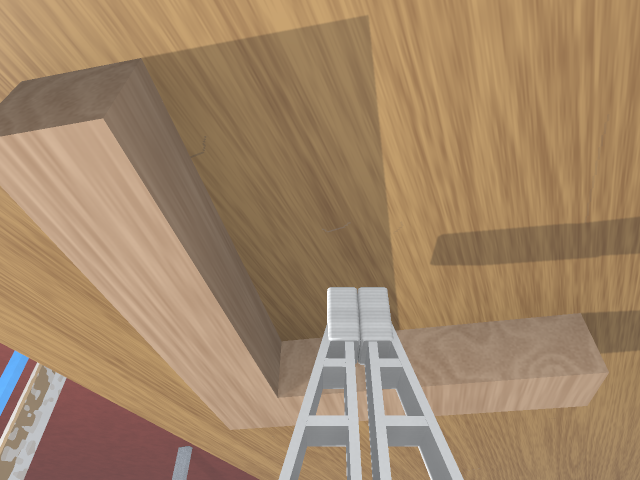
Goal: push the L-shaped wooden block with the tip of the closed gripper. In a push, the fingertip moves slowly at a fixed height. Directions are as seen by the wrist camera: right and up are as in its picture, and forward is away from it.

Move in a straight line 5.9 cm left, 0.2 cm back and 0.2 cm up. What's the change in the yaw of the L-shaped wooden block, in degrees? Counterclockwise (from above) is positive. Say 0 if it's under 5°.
13
